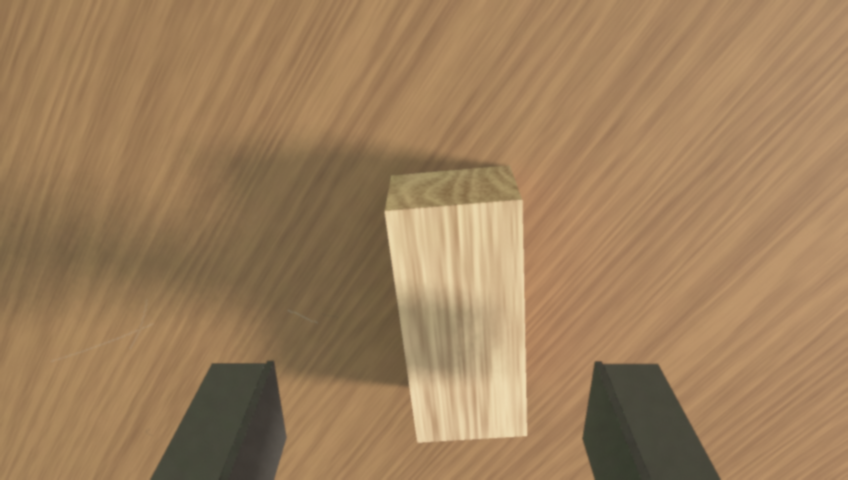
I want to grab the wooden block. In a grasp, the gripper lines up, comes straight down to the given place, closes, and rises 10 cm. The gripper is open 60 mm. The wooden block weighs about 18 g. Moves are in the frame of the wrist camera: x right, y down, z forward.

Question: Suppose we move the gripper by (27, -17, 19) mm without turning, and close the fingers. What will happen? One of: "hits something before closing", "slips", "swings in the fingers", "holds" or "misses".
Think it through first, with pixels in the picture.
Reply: Open fingertips: (420, 303) and (682, 303)
Their height above the table: 7 mm
Way in: a finger hits the wooden block at (418, 367).
Answer: hits something before closing
